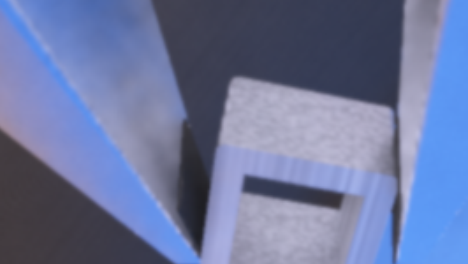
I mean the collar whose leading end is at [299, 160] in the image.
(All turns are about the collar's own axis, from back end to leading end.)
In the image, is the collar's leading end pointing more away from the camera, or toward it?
Away

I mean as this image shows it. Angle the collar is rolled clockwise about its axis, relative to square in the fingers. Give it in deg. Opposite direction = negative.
13.5
